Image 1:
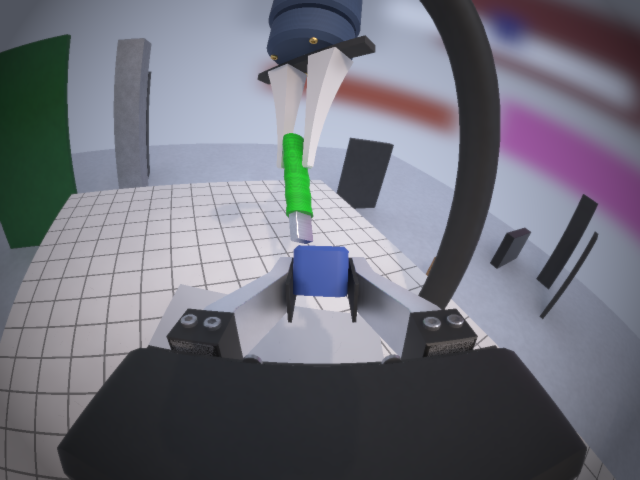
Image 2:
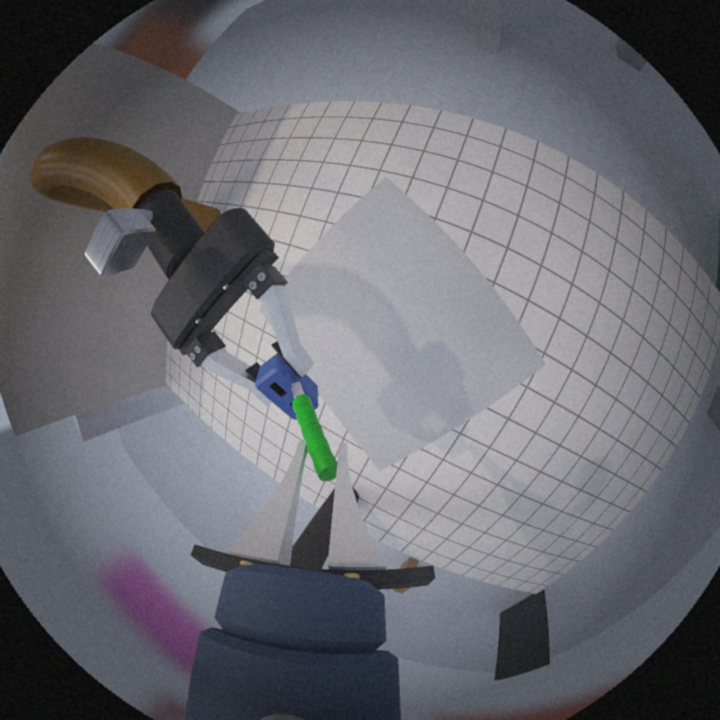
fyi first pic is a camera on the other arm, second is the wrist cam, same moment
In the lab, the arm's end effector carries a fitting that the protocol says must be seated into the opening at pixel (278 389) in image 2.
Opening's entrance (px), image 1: (322, 245)
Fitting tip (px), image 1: (302, 241)
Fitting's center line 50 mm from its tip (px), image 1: (295, 159)
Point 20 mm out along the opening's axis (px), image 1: (323, 205)
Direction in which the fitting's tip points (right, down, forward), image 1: [0.11, 0.95, -0.31]
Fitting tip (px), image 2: (296, 389)
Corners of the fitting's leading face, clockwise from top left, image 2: (291, 383), (299, 381), (301, 394), (293, 396)
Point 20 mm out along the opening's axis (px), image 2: (274, 410)
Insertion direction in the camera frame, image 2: [-0.15, -0.52, 0.84]
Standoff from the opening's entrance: 2.0 mm
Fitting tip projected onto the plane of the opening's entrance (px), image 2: (296, 387)
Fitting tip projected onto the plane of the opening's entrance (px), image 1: (302, 245)
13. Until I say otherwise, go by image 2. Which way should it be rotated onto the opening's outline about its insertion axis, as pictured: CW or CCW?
CCW
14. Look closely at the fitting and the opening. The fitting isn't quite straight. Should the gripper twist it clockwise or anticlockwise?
anticlockwise
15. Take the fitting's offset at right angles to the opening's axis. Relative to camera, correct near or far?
Far
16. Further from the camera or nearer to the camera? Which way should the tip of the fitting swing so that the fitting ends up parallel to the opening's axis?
Further
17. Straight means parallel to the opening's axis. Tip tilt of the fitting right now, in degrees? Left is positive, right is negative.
+16.5°
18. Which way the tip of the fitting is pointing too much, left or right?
It points too much to the left.
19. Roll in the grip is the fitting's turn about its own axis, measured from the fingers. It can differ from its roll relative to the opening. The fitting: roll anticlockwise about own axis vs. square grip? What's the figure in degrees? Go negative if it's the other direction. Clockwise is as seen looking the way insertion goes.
-2.3
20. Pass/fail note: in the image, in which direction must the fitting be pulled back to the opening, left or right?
Left
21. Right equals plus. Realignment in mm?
-12.0 mm
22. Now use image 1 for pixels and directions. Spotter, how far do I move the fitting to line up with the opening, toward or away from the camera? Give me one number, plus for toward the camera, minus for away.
+7.5 mm
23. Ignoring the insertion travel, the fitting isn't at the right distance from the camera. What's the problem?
It's too far from the camera.
